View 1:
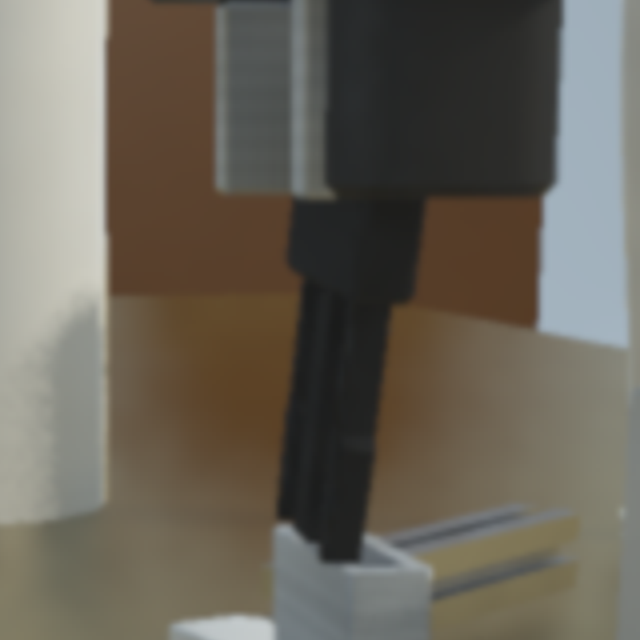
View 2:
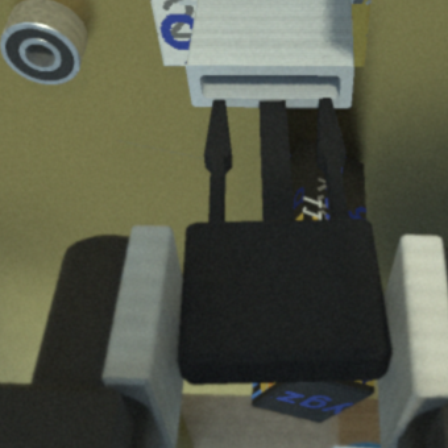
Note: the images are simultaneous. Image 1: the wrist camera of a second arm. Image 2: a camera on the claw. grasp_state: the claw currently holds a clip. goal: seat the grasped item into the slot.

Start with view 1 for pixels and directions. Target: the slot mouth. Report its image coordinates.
(348, 546)

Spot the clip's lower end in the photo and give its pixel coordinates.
(316, 539)

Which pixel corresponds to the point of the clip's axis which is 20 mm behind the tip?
(337, 355)

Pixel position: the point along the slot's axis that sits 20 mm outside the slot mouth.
(352, 362)

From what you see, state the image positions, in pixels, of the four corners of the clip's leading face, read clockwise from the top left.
(274, 516), (310, 517), (361, 564), (322, 563)

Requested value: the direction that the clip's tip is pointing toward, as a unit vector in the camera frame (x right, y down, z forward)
[-0.09, 0.95, 0.29]

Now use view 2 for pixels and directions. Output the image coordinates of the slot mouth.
(270, 87)

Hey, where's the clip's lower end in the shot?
(272, 108)

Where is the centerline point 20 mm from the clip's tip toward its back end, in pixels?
(276, 196)

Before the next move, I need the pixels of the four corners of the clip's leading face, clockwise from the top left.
(212, 99), (332, 97), (330, 117), (213, 119)

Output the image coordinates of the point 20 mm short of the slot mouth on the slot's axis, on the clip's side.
(264, 181)

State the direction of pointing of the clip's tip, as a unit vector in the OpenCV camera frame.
[-0.03, -0.76, 0.65]

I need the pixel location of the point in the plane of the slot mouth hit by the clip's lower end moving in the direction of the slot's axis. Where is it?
(272, 104)

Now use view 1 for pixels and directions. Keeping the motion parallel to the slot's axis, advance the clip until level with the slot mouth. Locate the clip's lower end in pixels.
(315, 549)

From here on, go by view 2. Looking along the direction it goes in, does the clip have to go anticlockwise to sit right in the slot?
Yes

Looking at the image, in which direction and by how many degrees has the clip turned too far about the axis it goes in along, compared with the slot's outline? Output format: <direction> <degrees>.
clockwise 2

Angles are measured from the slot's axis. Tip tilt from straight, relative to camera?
5° away from the camera.

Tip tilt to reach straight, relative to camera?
5° toward the camera.

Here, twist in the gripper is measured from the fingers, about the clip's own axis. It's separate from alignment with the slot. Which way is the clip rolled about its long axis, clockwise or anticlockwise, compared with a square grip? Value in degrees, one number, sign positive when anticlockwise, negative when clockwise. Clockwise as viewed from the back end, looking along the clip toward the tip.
0

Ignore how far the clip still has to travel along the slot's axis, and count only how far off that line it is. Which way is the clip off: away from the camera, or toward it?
away

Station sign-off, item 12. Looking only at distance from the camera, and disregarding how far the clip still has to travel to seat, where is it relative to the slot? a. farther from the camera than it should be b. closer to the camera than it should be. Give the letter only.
a
